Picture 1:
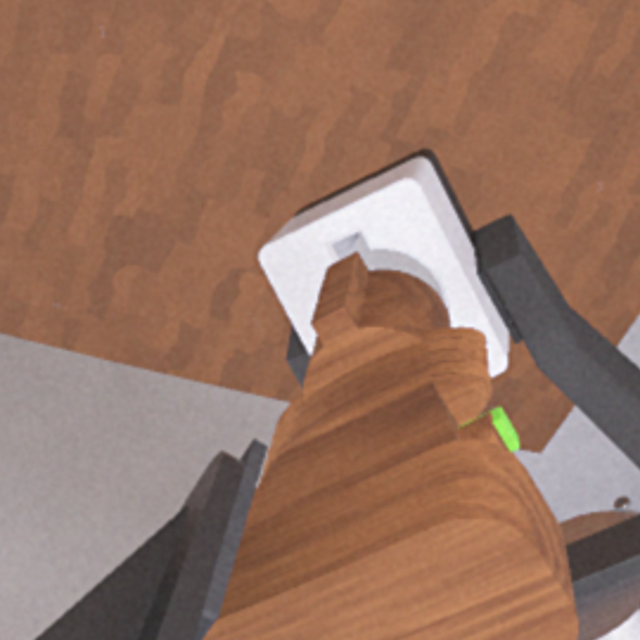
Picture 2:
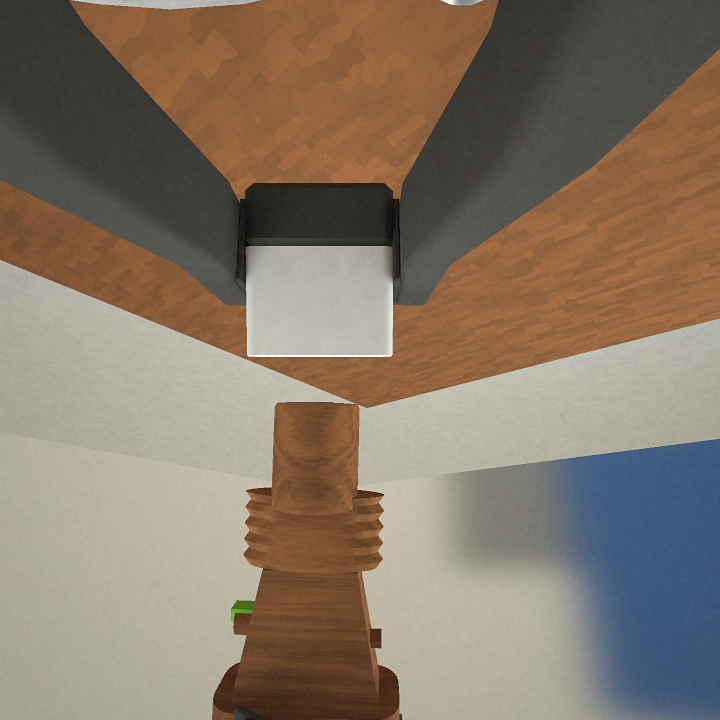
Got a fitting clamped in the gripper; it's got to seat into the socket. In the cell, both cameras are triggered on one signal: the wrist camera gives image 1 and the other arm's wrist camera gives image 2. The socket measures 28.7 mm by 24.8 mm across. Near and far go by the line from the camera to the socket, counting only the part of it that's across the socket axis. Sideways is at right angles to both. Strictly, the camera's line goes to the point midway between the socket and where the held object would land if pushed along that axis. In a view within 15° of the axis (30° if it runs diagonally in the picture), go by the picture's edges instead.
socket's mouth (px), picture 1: [382, 310]
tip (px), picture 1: [386, 328]
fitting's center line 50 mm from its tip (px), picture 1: [369, 462]
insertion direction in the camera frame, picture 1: [0.07, -0.20, 0.98]
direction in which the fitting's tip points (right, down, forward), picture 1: [-0.01, -0.29, 0.96]
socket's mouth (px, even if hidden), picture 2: [326, 353]
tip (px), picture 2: [317, 403]
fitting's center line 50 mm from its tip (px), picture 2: [312, 580]
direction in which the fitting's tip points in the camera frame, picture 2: [0.02, -1.00, 0.06]
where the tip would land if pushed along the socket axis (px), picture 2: [317, 353]
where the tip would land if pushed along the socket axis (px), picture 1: [395, 306]
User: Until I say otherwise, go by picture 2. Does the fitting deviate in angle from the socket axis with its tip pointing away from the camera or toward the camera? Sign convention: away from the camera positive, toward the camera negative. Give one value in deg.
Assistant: 6
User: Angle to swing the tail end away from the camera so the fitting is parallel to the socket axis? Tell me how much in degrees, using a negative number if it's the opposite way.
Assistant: 6
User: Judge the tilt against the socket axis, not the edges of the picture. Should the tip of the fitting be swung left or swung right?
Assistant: It should be swung left.
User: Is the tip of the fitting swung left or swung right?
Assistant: It's swung right.
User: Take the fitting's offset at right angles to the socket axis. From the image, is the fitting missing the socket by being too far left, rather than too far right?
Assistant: Yes
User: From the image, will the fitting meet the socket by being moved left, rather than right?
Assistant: No
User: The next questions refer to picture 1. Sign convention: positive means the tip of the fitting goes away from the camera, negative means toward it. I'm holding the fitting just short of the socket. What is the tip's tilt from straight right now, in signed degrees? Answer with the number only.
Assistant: -3
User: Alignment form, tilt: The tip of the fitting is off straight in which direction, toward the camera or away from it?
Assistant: The tip is off straight by 3° toward the camera.
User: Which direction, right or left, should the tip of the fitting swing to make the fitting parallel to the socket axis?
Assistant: right
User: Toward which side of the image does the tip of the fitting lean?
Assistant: Left
